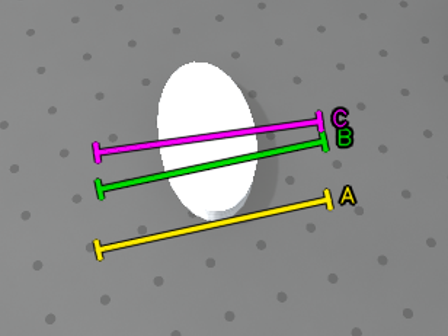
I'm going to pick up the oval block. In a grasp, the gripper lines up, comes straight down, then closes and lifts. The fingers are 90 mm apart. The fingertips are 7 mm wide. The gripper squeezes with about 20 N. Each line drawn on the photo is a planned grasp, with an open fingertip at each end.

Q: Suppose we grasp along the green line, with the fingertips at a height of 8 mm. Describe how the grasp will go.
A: It's held firmly, and lifts cleanly.
